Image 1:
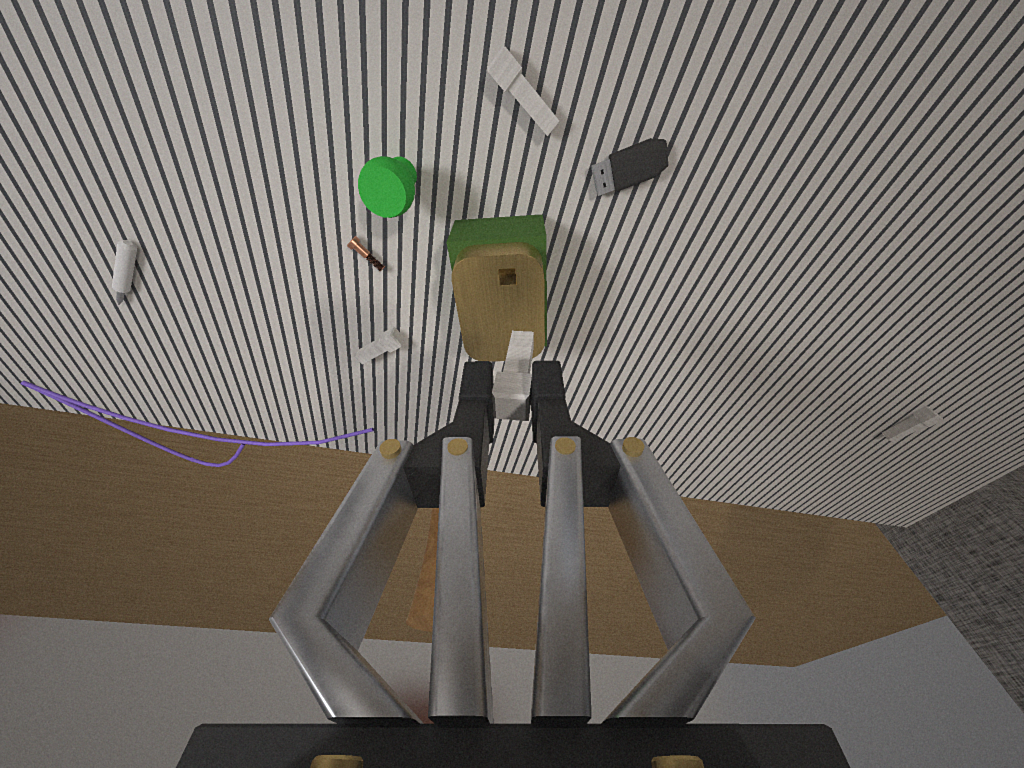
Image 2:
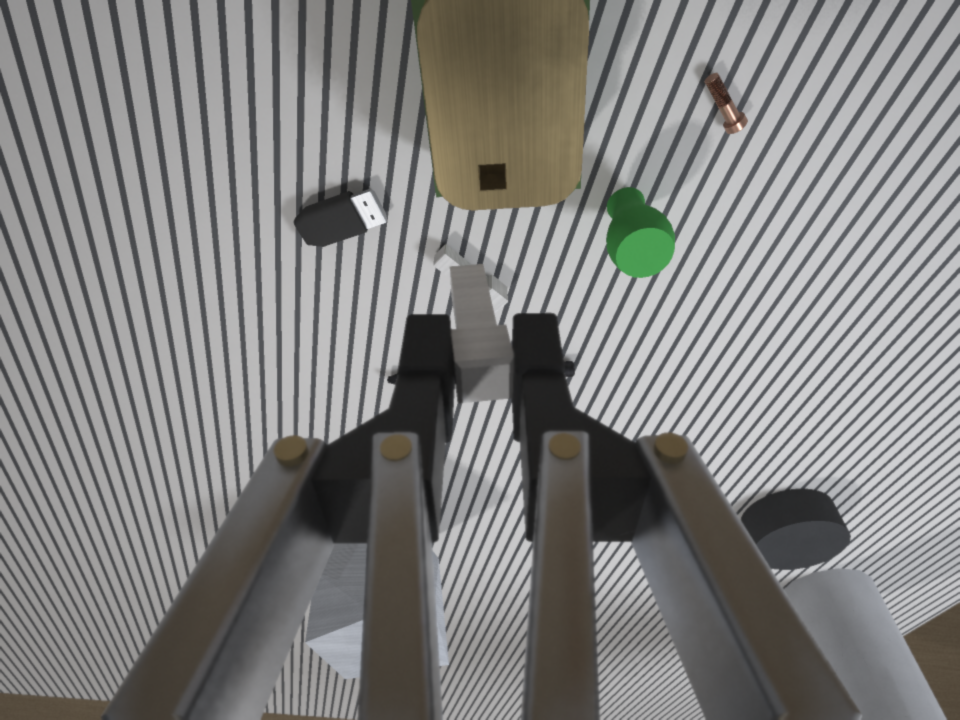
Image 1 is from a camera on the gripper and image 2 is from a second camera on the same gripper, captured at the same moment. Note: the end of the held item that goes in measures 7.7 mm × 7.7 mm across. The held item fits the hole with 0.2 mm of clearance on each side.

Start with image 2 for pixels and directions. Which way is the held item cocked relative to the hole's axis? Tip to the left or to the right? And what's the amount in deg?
left, 7 degrees
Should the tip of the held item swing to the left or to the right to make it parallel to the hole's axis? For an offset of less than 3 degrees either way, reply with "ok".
right
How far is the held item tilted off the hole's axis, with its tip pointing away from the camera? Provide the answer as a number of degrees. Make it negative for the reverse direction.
1
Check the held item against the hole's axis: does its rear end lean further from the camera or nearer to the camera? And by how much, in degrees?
nearer, 1 degree
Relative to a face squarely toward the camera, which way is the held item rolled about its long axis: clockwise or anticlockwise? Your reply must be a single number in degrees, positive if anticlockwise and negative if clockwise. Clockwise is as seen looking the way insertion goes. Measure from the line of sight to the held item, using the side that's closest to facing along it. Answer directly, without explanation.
-7
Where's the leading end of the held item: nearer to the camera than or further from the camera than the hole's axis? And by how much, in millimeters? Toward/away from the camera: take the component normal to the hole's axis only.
further, 1 mm
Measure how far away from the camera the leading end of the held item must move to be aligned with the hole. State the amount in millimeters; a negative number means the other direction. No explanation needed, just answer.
-1
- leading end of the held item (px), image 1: [523, 339]
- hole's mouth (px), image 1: [507, 277]
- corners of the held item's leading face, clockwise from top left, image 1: [512, 330], [533, 331], [533, 348], [512, 347]
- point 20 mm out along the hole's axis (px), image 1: [506, 297]
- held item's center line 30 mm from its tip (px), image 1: [512, 395]
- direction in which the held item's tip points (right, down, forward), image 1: [0.12, -0.67, 0.73]
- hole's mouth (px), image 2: [492, 177]
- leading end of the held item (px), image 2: [466, 278]
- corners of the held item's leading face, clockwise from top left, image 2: [449, 265], [483, 263], [483, 291], [451, 293]
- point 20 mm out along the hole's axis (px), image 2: [493, 208]
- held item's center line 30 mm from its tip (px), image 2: [481, 363]
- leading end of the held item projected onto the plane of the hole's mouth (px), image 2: [471, 179]
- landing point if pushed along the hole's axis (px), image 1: [521, 276]
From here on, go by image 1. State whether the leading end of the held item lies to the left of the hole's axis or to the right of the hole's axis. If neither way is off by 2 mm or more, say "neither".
right
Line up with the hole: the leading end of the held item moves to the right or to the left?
left
